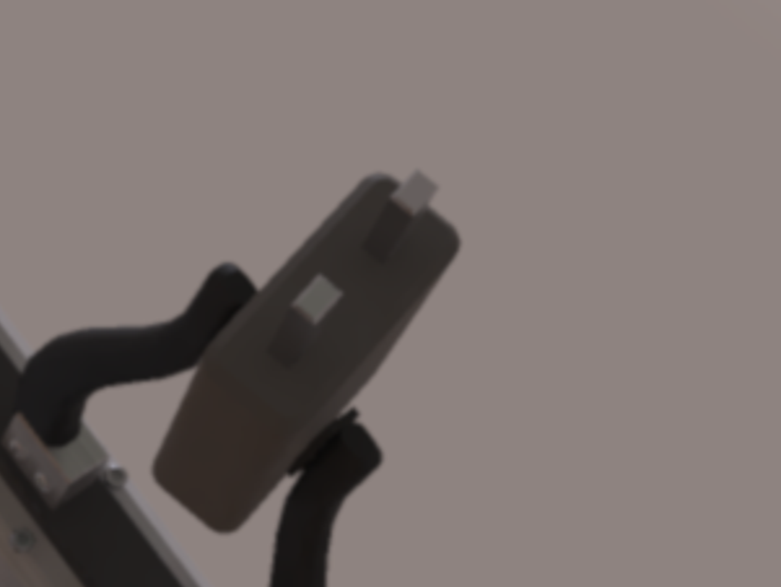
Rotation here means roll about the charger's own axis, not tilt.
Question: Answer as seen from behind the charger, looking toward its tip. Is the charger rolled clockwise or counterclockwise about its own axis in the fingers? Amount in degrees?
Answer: clockwise, 12 degrees

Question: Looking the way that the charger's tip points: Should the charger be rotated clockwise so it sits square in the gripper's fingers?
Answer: no
